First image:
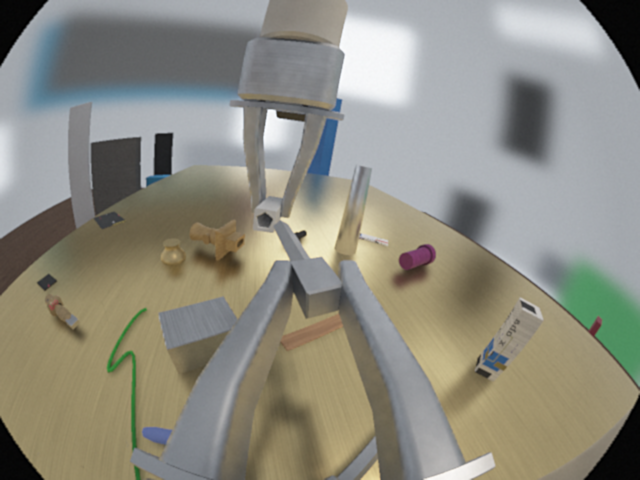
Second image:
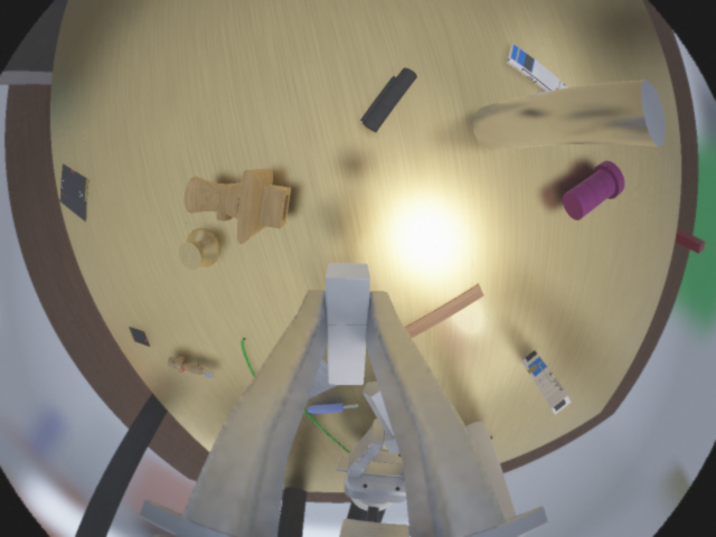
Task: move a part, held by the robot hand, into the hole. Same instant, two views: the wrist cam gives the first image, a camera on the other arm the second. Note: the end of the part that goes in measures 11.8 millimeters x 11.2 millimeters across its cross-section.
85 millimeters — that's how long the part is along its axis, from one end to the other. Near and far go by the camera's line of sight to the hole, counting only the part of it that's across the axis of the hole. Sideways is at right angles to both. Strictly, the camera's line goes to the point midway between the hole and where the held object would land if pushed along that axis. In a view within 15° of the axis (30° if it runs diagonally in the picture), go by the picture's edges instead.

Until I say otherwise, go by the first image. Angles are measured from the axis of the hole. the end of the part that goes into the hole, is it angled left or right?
left
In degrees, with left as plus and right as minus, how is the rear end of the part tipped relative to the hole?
-21°
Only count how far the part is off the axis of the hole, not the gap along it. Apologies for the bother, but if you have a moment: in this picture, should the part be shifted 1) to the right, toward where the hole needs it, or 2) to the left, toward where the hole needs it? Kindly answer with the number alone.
2
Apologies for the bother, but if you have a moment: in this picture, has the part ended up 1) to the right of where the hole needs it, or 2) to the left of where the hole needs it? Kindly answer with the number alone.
1
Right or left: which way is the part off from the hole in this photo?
It's off to the right.
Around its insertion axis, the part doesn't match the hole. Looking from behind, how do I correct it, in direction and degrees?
Clockwise by 10°
